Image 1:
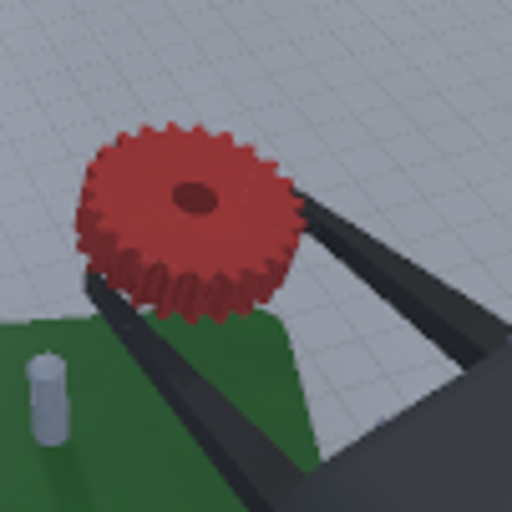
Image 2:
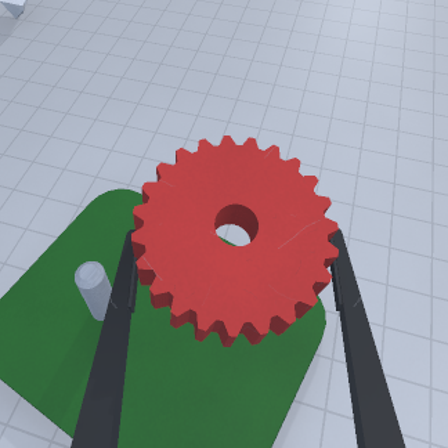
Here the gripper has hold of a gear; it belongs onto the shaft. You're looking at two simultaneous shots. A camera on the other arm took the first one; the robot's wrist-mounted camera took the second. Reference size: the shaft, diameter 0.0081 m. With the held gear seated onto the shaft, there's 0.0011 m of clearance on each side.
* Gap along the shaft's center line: 12 mm
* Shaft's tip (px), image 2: [88, 271]
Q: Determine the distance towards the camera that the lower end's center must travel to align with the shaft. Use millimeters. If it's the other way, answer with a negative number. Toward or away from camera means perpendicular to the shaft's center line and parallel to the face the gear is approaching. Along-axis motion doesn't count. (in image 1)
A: 24
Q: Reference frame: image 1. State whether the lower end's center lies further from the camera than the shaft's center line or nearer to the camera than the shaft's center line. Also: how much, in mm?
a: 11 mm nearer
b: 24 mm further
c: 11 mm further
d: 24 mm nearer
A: b
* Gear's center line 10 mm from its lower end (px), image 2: [235, 229]
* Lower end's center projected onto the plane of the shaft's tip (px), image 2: [230, 265]
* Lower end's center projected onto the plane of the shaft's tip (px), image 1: [180, 281]
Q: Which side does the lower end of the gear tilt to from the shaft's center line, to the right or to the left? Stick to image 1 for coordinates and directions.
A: Left
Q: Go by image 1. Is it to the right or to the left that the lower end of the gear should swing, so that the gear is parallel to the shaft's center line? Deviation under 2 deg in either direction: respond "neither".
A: Right
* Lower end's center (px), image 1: [181, 241]
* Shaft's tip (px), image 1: [46, 361]
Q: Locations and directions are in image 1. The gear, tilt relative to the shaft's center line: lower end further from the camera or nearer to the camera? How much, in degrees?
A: Further, 4 deg
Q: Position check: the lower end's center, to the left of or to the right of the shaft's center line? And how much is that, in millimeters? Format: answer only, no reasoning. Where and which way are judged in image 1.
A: Right, 30 mm
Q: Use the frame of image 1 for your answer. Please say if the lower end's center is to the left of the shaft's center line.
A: No
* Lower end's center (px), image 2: [230, 243]
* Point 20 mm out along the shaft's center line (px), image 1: [40, 293]
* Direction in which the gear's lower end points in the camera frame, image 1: [-0.13, 0.58, 0.80]
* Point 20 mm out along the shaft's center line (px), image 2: [70, 233]
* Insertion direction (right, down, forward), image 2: [0.02, 0.69, 0.73]
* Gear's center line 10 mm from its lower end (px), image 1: [191, 208]
